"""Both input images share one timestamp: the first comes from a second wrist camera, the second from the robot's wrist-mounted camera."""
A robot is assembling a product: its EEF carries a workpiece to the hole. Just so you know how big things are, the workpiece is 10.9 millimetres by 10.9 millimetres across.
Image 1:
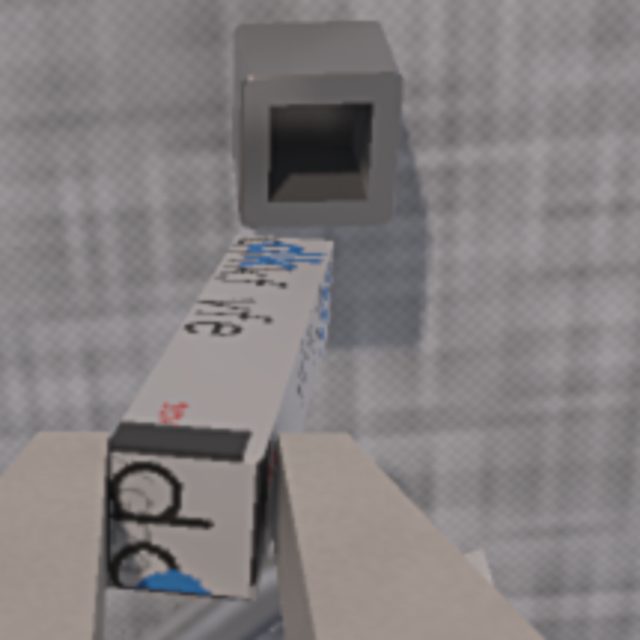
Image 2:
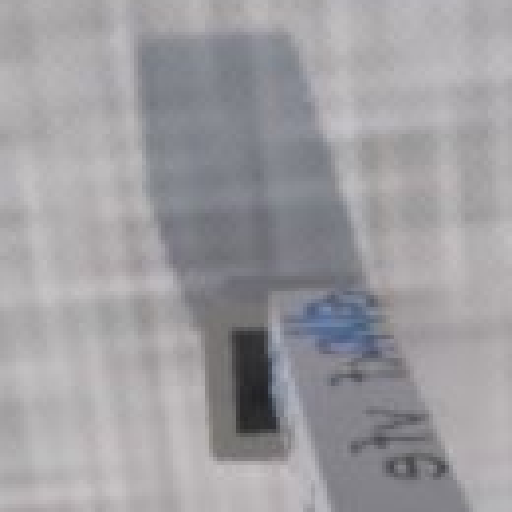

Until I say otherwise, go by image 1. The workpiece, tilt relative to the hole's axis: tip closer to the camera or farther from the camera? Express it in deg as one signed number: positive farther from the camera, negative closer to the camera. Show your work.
Tip at [283, 284]
50 mm back along its center line: [227, 415]
If it were straight, that would be at [322, 534]
The difference has a component of 122.9 px closer to the camera
At about 9.72 px/mm, that's 122.9 / 9.72 = 12.6 mm
Its rear end leans asin(12.6 / 50) = 15° that way, so its tip points farther from the camera
Final answer: 15

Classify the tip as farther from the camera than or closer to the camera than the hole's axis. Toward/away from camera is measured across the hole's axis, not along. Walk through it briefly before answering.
Tip at [283, 284], hole at [319, 153]
Gap along the axis ≈ 19.8 mm
Pushed straight in, it lands at [272, 215]
Its miss has a component of 49.4 px farther from the camera
Scale that way ≈ 7.63 px/mm
Offset = 49.4 / 7.63 = 6.5 mm
Final answer: Farther
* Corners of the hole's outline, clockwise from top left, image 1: [269, 105], [373, 102], [367, 200], [268, 203]
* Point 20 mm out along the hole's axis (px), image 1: [335, 220]
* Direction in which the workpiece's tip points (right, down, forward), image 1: [0.18, -0.38, 0.91]
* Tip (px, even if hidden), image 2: [321, 338]
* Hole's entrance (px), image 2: [286, 381]
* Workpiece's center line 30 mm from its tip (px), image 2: [363, 463]
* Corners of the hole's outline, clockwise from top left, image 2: [230, 328], [336, 326], [340, 432], [237, 434]
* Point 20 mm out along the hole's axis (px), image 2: [272, 415]
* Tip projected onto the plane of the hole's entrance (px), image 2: [330, 312]

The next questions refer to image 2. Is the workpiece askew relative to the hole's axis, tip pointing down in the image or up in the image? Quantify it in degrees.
Up, 13°

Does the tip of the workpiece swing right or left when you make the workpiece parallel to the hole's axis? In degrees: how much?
Right, 10°
